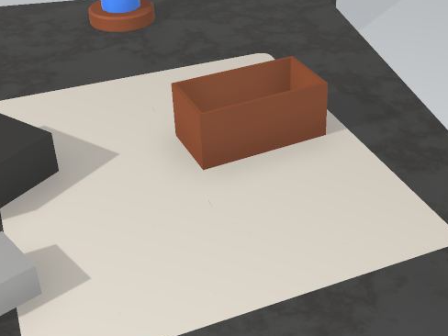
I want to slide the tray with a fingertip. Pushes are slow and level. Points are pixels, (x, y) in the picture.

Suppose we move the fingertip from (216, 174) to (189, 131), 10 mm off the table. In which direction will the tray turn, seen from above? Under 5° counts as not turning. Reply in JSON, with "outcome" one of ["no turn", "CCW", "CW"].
{"outcome": "CW"}

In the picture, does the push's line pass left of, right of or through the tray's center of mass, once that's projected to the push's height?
Left of it

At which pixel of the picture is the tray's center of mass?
(250, 114)

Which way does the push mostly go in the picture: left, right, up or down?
up
